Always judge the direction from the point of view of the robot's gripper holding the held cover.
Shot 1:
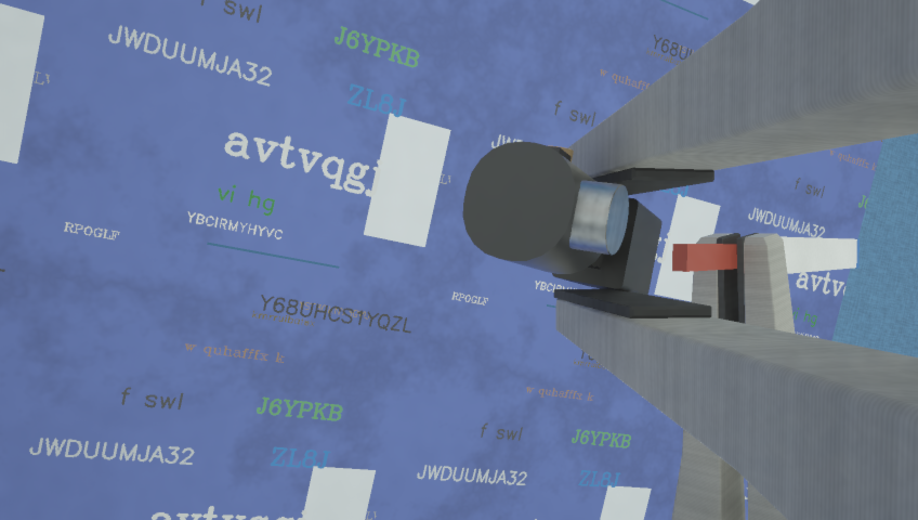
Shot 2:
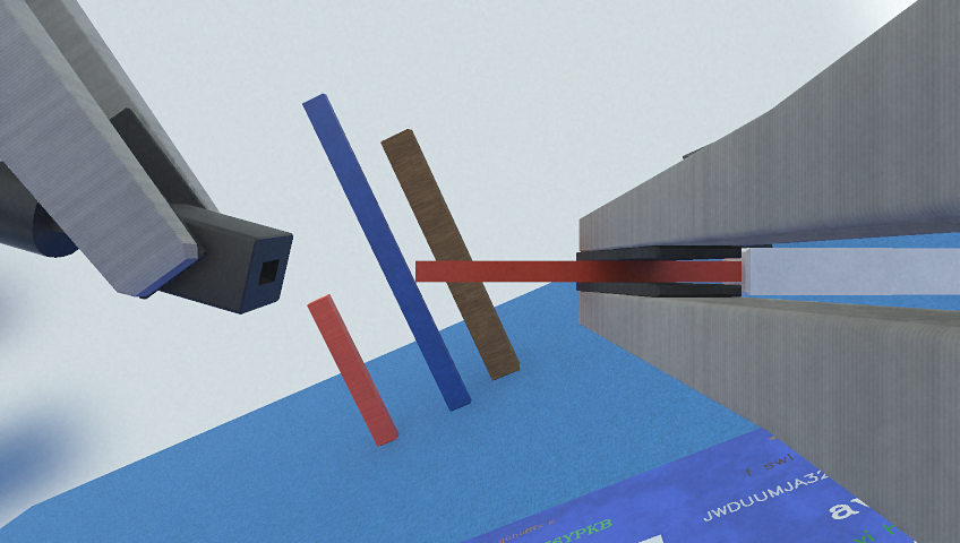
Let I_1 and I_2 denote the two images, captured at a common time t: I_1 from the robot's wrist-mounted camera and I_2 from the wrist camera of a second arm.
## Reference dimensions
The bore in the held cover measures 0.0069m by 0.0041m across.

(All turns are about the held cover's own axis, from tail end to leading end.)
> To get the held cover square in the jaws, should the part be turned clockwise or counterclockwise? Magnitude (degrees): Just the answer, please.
8° counterclockwise
